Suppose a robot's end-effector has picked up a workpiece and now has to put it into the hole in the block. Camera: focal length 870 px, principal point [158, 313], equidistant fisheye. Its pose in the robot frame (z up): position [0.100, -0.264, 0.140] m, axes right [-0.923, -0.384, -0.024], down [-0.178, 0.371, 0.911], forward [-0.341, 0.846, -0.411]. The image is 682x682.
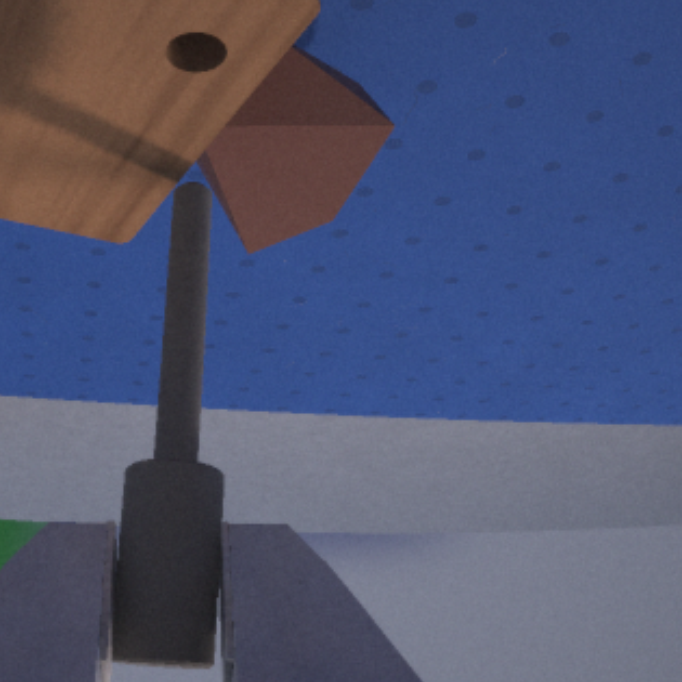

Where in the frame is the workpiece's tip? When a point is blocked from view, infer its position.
[193, 189]
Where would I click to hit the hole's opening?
[196, 52]
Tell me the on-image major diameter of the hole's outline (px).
61 px
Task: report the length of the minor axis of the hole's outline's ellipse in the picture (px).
40 px
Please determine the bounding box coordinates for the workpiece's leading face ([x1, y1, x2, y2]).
[179, 181, 206, 196]
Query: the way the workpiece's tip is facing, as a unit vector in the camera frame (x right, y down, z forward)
[0.07, -0.90, 0.42]
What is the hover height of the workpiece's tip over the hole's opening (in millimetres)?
2.3 mm
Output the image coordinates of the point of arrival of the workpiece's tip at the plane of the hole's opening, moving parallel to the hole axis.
[193, 177]
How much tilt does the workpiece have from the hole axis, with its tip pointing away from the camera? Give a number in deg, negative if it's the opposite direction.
+1
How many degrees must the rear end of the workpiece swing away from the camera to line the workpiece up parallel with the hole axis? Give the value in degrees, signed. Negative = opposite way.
+1
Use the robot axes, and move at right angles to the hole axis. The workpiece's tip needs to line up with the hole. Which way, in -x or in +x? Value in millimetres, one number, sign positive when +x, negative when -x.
+12.2
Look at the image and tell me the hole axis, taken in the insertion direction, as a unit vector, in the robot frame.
[0.00, 0.00, -1.00]
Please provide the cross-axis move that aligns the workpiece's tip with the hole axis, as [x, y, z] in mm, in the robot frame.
[12.2, -27.7, 0.0]
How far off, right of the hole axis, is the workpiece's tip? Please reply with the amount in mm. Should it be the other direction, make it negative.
-0.4
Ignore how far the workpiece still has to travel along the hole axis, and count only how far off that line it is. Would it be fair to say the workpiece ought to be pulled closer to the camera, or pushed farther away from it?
pulled
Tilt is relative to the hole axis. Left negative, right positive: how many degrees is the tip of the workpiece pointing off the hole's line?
3°
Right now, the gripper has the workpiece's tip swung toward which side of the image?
Right
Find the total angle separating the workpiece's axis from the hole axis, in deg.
3°
